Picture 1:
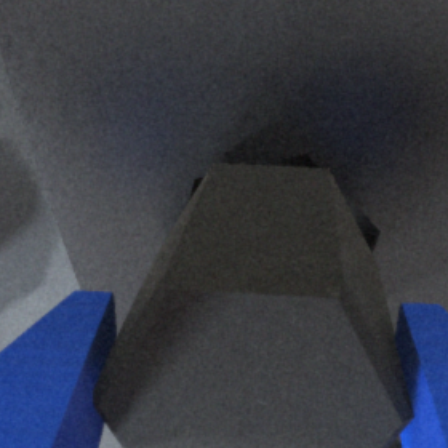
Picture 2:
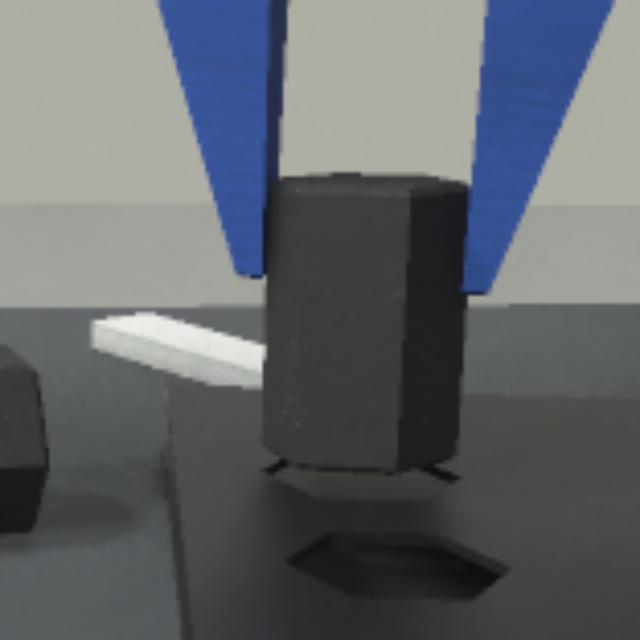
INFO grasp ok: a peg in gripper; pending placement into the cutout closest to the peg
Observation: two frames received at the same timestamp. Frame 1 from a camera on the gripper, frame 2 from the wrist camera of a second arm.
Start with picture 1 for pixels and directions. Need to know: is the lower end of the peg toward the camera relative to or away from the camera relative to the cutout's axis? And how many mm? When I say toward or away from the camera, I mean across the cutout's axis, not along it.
Toward, 1.0 mm
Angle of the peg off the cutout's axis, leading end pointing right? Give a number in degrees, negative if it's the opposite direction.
2.5
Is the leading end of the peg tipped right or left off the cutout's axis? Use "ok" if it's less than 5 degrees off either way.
ok
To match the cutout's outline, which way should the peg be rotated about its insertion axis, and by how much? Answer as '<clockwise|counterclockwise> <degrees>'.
counterclockwise 15.5
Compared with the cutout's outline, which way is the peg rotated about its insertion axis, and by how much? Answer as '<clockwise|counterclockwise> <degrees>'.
clockwise 15.5
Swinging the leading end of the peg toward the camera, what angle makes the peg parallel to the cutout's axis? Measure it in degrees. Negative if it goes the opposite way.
3.5
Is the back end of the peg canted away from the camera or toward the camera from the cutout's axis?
Toward
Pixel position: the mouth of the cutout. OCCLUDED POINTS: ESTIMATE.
(272, 255)
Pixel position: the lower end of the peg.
(267, 256)
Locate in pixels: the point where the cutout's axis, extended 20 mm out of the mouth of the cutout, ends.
(274, 317)
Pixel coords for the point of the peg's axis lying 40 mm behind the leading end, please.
(252, 392)
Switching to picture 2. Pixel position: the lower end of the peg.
(357, 455)
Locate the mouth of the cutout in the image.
(360, 474)
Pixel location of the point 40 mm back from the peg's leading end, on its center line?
(369, 209)
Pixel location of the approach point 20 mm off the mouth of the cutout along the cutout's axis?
(371, 355)
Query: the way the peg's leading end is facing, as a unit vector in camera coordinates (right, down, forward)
[0.00, 0.93, 0.36]
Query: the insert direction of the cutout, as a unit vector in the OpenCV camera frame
[-0.04, 0.90, 0.42]
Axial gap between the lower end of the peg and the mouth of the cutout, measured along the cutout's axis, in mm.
2.8 mm
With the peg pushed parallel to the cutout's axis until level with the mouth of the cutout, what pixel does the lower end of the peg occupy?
(356, 471)
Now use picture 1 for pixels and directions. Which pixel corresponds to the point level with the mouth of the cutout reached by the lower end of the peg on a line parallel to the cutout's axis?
(267, 249)
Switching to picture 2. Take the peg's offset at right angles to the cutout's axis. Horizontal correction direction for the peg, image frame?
right
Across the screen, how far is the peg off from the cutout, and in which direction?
0.8 mm to the left
